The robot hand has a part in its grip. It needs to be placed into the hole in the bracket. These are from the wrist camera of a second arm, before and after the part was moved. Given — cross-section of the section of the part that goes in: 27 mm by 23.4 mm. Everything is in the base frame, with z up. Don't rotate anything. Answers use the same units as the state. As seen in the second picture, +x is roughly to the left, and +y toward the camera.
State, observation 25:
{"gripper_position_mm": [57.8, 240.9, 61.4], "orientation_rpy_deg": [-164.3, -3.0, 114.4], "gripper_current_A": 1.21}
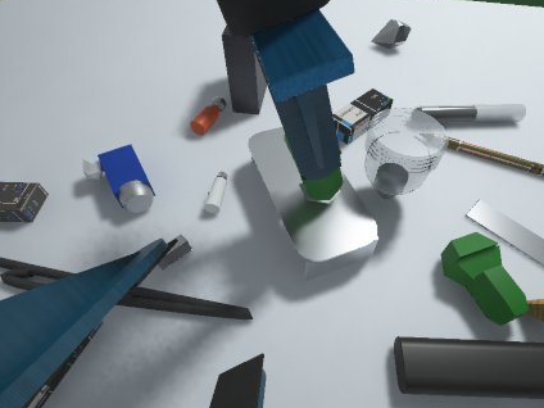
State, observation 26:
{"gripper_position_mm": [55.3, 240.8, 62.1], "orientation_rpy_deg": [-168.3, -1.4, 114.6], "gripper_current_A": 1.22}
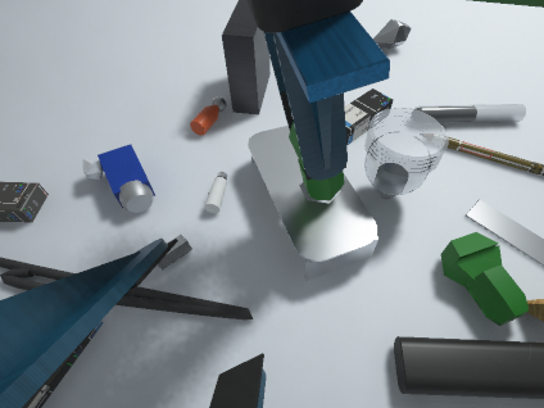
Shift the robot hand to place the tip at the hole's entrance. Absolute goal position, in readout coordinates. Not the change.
[58.8, 236.4, 59.0]
